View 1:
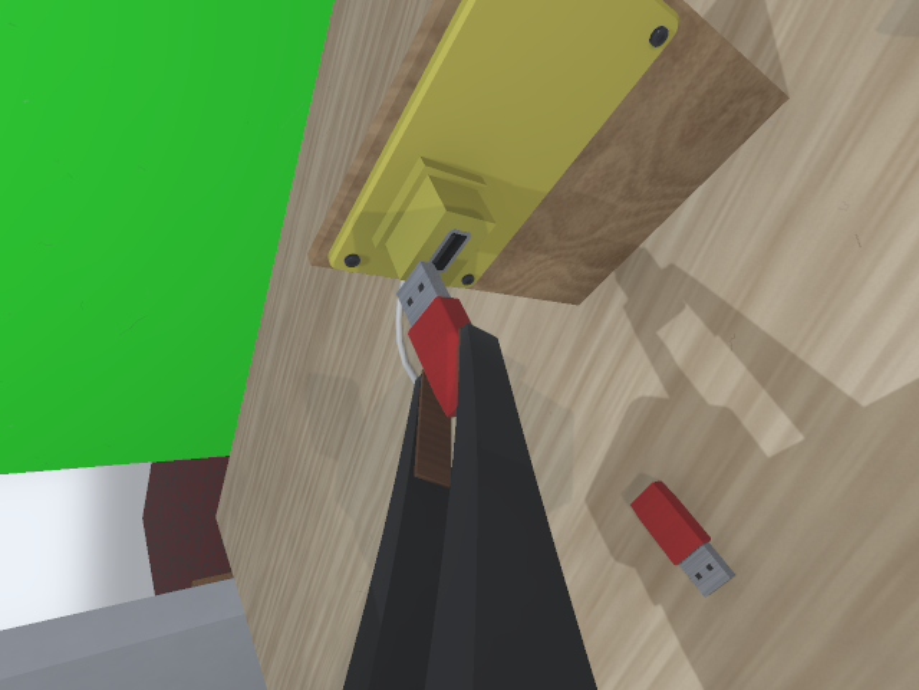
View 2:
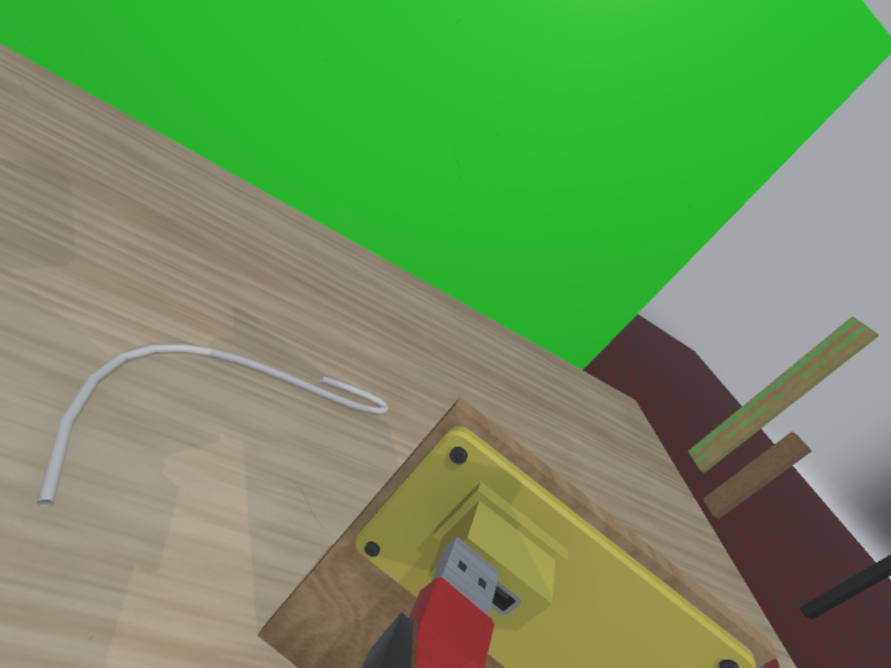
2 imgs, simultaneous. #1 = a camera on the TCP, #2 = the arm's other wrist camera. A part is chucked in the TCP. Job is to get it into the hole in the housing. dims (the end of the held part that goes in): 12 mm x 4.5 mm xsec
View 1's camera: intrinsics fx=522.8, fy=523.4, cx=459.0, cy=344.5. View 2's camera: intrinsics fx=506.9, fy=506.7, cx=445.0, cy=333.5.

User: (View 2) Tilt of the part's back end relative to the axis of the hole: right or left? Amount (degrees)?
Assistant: 1° left

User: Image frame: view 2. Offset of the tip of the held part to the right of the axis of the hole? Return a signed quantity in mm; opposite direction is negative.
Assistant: -4.9

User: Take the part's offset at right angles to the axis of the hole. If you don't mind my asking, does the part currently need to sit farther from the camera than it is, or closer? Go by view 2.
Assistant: farther

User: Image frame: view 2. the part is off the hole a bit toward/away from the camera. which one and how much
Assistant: toward, 9.0 mm

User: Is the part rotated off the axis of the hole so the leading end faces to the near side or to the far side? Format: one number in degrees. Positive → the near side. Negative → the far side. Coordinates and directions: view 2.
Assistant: 3

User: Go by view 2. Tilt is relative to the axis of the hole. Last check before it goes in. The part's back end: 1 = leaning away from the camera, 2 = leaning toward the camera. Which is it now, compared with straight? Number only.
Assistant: 1
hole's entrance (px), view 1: (447, 252)
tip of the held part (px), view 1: (414, 278)
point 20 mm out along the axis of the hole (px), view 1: (476, 313)
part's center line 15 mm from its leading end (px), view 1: (437, 325)
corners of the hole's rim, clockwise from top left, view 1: (452, 232), (468, 236), (442, 270), (427, 268)
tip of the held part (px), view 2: (472, 558)
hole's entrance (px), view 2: (488, 589)
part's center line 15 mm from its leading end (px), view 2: (453, 618)
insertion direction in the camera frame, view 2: [0.26, -0.32, 0.91]
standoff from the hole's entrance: 2.2 mm
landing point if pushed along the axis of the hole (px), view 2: (474, 551)
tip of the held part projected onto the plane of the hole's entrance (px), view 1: (411, 272)

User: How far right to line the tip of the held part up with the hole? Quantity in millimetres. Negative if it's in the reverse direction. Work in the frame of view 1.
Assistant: 10.2

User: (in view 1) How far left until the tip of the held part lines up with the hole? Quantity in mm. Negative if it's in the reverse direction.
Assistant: -10.2
